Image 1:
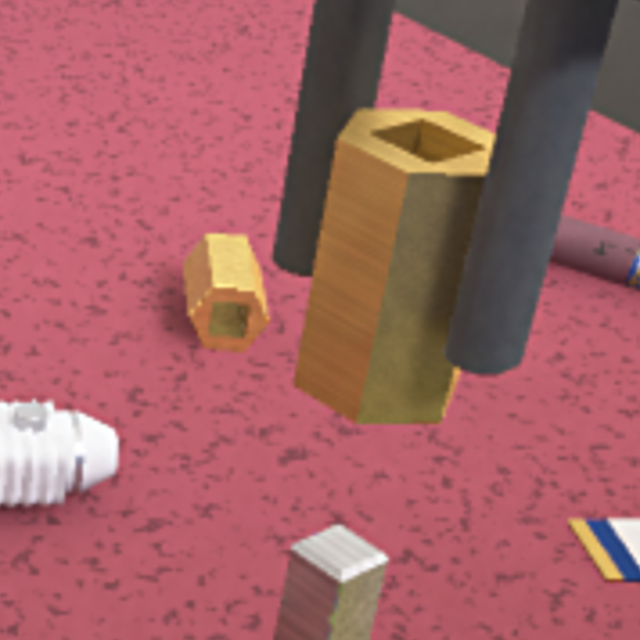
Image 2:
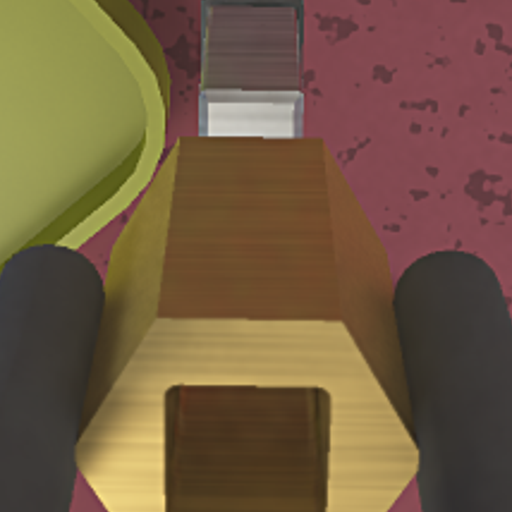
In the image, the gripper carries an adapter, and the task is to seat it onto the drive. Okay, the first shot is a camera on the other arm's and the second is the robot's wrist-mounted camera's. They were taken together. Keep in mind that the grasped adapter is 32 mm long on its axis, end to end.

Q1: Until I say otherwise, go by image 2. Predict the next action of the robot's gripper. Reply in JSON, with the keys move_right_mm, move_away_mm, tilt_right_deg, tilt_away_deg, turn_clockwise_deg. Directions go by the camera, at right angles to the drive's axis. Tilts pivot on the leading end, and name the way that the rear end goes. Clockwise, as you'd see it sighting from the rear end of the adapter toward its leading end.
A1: {"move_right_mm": 0.0, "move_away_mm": 0.0, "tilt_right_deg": 0, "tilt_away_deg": 0, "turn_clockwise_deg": 0}
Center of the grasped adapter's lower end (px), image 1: [375, 386]
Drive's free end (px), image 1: [340, 547]
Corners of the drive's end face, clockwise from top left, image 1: [298, 541], [339, 523], [383, 552], [342, 571]
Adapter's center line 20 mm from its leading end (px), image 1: [407, 236]
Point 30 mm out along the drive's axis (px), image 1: [384, 344]
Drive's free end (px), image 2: [250, 143]
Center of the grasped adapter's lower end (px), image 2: [249, 248]
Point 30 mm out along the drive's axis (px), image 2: [248, 279]
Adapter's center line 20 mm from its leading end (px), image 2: [247, 367]
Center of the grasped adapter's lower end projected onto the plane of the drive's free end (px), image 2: [250, 143]
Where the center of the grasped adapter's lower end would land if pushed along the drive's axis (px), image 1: [340, 547]
